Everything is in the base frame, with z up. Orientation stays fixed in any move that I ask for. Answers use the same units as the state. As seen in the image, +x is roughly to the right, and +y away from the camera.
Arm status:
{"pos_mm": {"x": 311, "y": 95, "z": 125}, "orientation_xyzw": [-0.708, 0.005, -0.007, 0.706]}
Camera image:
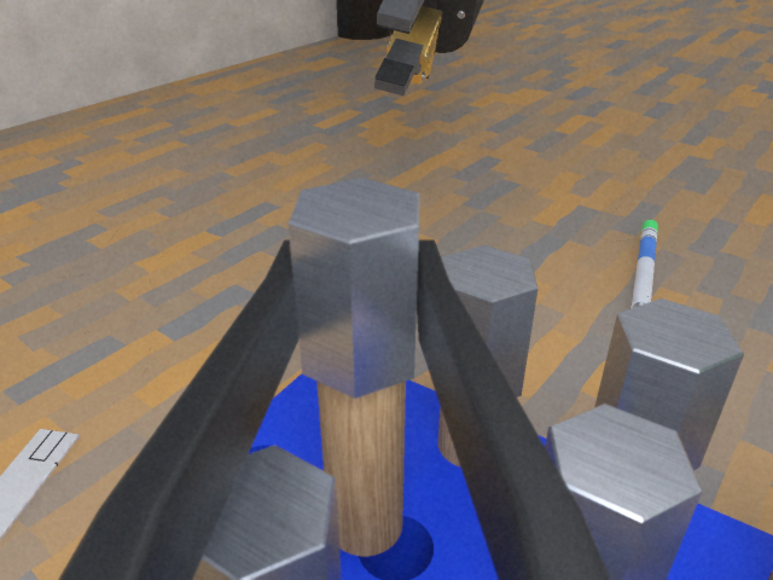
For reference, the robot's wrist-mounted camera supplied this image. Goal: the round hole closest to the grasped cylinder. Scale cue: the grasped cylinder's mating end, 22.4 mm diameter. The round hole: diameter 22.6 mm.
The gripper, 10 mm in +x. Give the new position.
{"x": 321, "y": 95, "z": 125}
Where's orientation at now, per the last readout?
[-0.708, 0.005, -0.007, 0.706]
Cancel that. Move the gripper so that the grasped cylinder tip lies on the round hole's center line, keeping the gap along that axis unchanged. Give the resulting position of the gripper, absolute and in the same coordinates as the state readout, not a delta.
{"x": 320, "y": 89, "z": 125}
